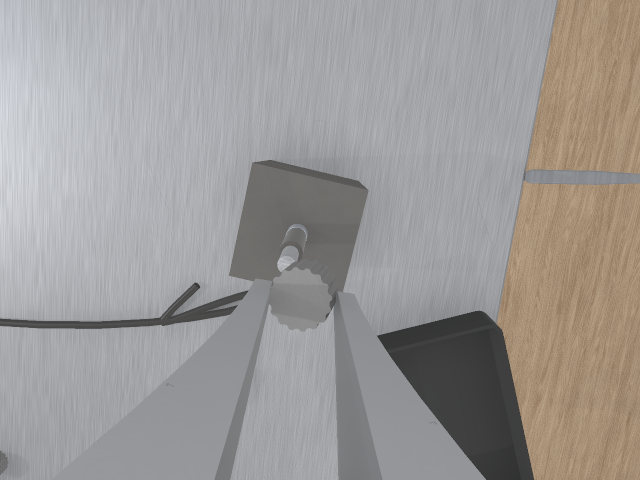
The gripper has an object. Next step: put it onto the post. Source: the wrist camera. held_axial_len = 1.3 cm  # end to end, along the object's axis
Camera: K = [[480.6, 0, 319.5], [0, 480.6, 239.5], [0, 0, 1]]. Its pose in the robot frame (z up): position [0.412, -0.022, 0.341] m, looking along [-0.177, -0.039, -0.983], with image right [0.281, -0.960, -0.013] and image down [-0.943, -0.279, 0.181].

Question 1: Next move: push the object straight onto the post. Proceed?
Not yet. Swing the object's rear end 10° right, pivoting on its leading end. Shift the object 9.7 mm left and 1.3 mm up in the image. Then push it straight on.

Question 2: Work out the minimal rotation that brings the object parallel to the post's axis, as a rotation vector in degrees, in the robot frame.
[10, 2, 0]

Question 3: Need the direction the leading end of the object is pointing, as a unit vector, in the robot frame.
[0.03, -0.18, -0.98]

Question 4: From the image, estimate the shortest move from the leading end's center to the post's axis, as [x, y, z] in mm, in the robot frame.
[-1.4, 9.7, 0.0]

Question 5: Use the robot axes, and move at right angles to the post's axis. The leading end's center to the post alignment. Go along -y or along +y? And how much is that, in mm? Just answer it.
9.7 mm +y
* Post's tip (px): (286, 266)
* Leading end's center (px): (308, 288)
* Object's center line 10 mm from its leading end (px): (301, 296)
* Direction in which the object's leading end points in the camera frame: [0.19, -0.16, 0.97]

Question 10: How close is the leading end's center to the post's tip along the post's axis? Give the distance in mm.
Can't tell exactly when looking along the axis: roughly 16 to 36 mm. A side view would settle it.
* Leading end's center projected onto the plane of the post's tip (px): (311, 269)
